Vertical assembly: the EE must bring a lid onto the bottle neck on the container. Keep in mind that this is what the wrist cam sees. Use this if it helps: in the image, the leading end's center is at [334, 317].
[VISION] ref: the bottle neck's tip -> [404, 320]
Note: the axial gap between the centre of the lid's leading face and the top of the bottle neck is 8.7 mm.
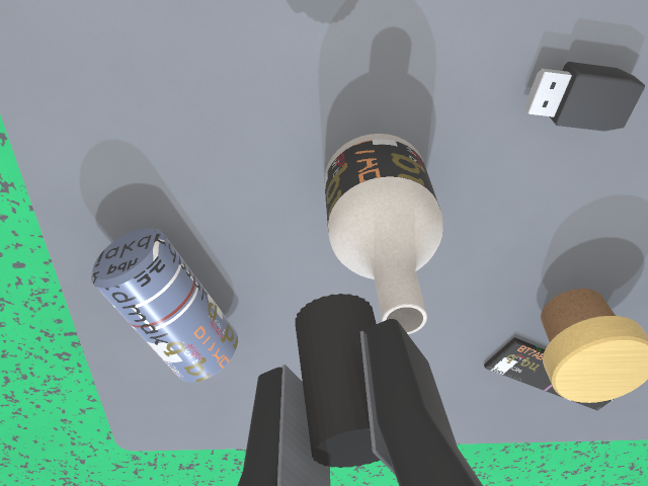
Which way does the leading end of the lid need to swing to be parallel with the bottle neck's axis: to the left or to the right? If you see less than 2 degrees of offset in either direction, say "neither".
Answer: Right
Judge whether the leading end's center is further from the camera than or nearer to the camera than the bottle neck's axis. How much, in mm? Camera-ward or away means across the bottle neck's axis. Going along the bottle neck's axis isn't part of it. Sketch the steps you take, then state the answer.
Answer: Leading end at [334, 317], bottle neck at [404, 320]
Gap along the axis ≈ 8.7 mm
Pushed straight on, it lands at [332, 291]
Its miss has a component of 38.0 px nearer to the camera
Scale that way ≈ 2.76 px/mm
Offset = 38.0 / 2.76 = 13.8 mm
Final answer: 13.8 mm nearer
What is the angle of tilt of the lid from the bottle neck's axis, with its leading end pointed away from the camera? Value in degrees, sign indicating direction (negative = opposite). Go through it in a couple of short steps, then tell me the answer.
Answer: If it were straight, the lid would be seen about 47° from end-on
It's seen about 56° from end-on
Its back end leans 56 - 47 = 9° further from the camera, so its leading end points nearer to the camera
Final answer: -9
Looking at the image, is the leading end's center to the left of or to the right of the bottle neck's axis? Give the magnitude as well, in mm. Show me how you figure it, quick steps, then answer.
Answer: Leading end at [334, 317], bottle neck at [404, 320]
Gap along the axis ≈ 8.7 mm
Pushed straight on, it lands at [332, 291]
Its miss has a component of 67.5 px to the left
Scale that way ≈ 3.95 px/mm
Offset = 67.5 / 3.95 = 17.1 mm
Final answer: 17.1 mm left
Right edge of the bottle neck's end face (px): [427, 317]
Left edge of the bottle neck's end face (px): [382, 323]
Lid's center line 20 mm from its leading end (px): [348, 395]
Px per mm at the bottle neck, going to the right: 3.9
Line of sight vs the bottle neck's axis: 48 degrees
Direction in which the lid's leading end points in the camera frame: [-0.14, -0.73, 0.67]
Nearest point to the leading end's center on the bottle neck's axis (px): [410, 346]
